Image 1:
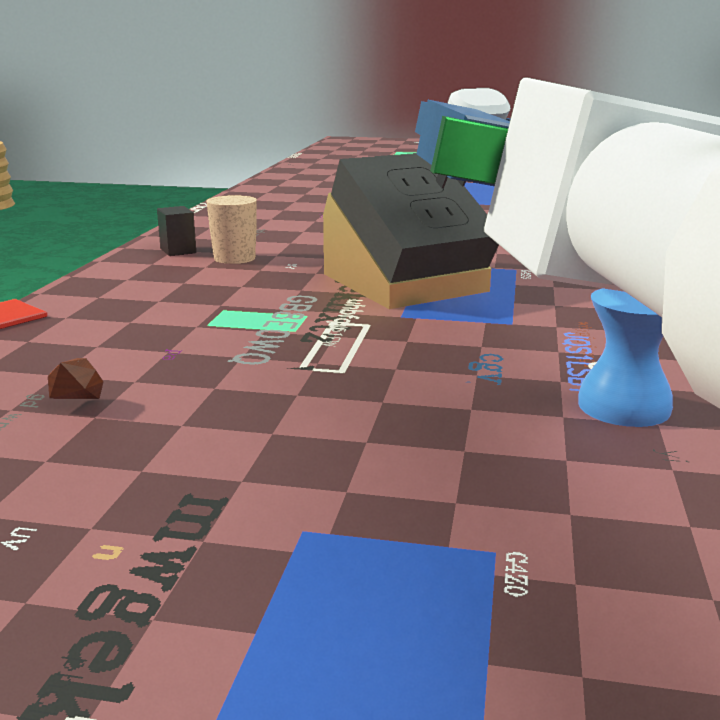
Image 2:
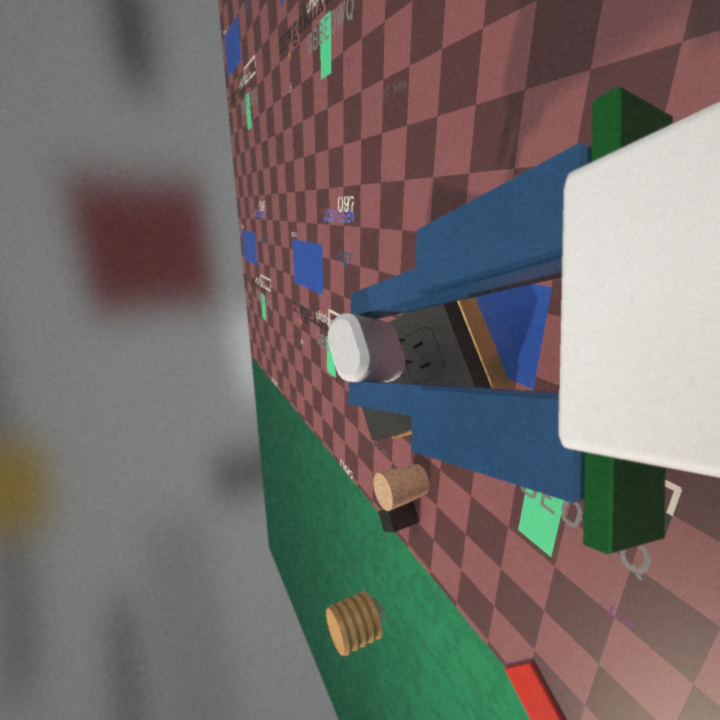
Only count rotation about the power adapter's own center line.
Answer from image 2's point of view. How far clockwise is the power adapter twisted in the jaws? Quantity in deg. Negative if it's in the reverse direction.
-23
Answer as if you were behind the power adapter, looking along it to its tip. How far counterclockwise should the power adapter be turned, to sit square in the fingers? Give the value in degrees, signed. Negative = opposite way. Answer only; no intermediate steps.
-23
